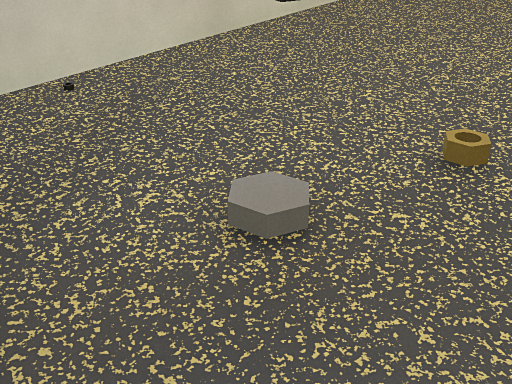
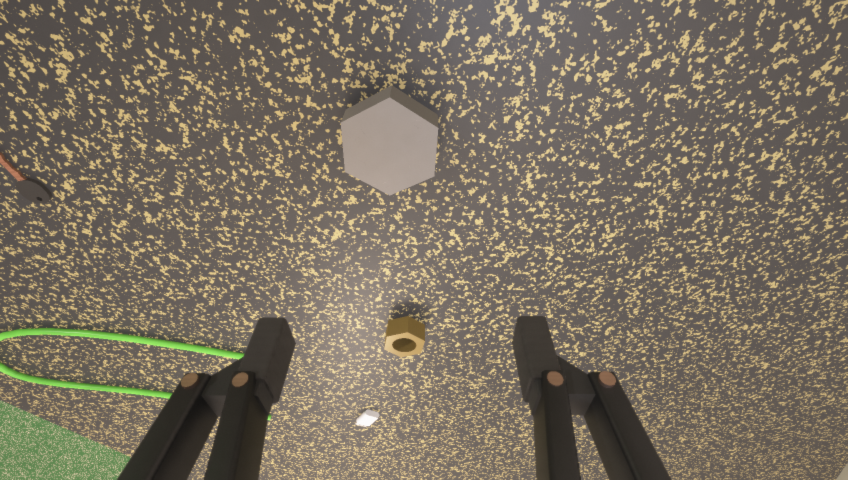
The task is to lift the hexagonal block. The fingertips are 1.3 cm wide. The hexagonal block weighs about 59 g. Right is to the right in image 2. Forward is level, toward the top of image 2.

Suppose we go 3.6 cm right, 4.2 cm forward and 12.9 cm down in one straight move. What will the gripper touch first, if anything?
Nothing
